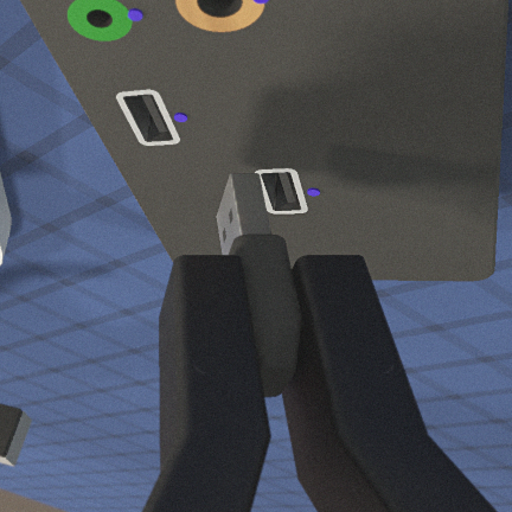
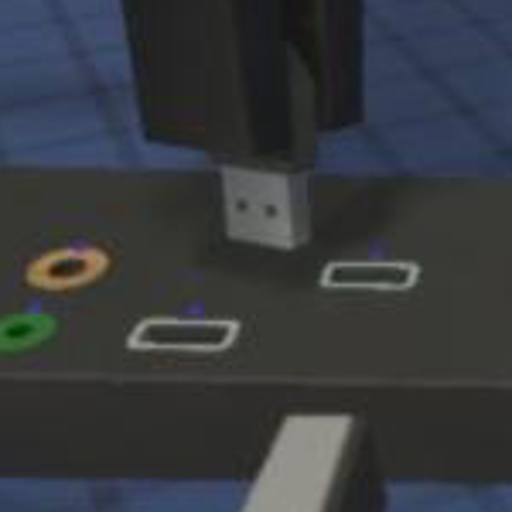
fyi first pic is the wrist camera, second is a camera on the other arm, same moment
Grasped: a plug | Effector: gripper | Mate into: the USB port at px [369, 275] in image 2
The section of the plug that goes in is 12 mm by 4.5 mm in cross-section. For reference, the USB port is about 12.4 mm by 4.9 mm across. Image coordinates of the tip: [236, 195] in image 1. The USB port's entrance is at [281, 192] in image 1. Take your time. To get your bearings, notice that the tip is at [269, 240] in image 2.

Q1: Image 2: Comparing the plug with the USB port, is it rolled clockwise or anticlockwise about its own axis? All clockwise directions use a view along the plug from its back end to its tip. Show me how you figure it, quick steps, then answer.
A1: Across its tip, its midline runs from [237, 234] to [301, 246]
Matched to the USB port, that would run from [229, 239] to [309, 241]
So it's rolled about 23° clockwise
Final answer: Clockwise
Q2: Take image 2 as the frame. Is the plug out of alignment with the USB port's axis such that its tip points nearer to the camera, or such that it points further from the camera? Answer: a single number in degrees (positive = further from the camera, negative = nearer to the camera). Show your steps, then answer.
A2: If it were straight, the plug would be seen about 59° from end-on
It's seen about 71° from end-on
Its back end leans 71 - 59 = 12° further from the camera, so its tip points nearer to the camera
Final answer: -12
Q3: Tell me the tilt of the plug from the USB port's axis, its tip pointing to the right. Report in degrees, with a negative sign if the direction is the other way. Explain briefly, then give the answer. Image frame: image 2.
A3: Tip at [269, 240]
10 mm back along its center line: [264, 177]
If it were straight, that would be at [260, 183]
The difference has a component of 4.6 px to the right
At about 7.15 px/mm, that's 4.6 / 7.15 = 0.6 mm
Its back end leans asin(0.6 / 10) = 3° that way, so its tip points to the left
Final answer: -3
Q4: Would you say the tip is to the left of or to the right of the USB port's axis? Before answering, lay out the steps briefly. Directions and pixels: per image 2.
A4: Tip at [269, 240], USB port at [369, 275]
Gap along the axis ≈ 8.7 mm
Pushed straight in, it lands at [276, 287]
Its miss has a component of 94.0 px to the left
Scale that way ≈ 6.7 px/mm
Offset = 94.0 / 6.7 = 14.0 mm
Final answer: Left
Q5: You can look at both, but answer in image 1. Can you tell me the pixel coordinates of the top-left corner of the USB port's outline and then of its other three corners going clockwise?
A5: [260, 173], [290, 171], [301, 210], [273, 210]
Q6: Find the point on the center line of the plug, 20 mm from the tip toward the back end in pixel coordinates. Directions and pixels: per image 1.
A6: [257, 310]
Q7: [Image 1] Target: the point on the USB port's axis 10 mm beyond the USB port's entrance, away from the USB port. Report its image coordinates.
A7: [278, 243]
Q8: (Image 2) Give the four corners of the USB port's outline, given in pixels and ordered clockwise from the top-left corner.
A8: [333, 265], [412, 267], [406, 284], [326, 282]
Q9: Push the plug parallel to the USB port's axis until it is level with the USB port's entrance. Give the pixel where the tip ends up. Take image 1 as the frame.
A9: [241, 149]
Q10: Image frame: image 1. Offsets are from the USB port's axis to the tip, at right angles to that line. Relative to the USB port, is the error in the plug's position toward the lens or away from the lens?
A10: Toward the lens
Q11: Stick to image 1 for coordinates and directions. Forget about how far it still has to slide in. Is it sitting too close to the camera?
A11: Yes
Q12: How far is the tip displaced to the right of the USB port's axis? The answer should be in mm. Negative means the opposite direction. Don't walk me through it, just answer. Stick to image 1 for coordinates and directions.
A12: -7.0
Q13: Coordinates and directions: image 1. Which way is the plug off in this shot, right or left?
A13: It's off to the left.
